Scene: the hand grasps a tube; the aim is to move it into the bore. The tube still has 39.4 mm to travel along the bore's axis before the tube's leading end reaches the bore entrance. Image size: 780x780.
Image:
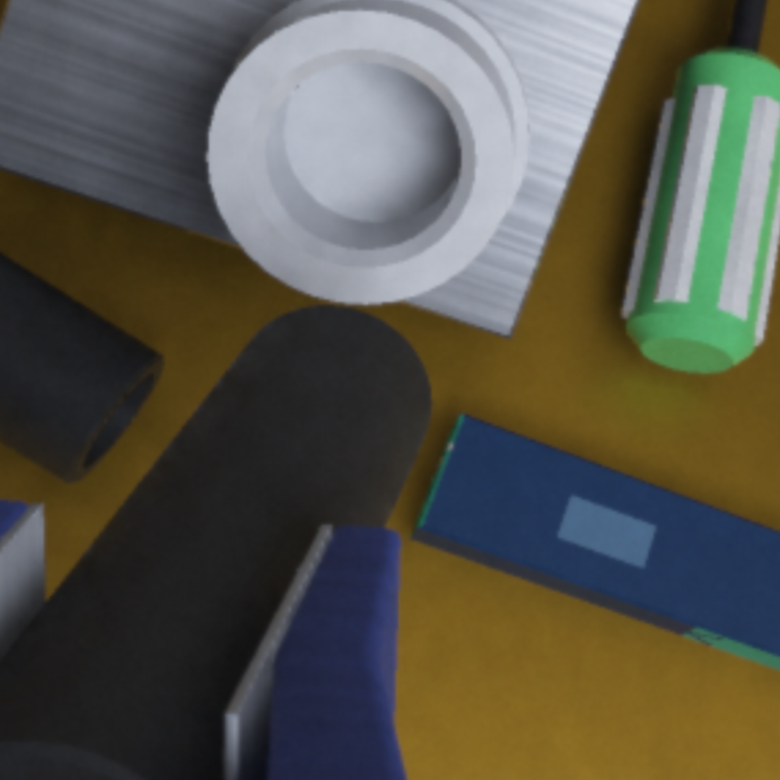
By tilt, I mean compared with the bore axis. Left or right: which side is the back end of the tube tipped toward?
Left
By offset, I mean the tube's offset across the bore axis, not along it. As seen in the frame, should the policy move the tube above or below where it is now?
Above
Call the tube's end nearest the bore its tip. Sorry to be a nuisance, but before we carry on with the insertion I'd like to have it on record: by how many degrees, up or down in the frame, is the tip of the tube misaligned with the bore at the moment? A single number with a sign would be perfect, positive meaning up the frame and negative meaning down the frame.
+4°
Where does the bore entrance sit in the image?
(363, 159)
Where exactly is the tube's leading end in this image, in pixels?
(332, 398)
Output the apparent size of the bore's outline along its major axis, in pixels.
198
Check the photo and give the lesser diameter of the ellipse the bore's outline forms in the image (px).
187
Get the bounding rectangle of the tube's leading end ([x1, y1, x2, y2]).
[232, 305, 431, 488]
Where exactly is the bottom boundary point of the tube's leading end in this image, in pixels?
(339, 488)
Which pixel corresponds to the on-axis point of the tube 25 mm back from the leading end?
(271, 500)
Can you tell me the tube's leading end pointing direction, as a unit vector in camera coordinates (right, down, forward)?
[-0.02, -0.28, 0.96]
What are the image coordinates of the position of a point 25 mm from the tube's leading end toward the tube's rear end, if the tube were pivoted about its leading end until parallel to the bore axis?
(303, 481)
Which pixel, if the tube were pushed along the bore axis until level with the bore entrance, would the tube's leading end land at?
(366, 304)
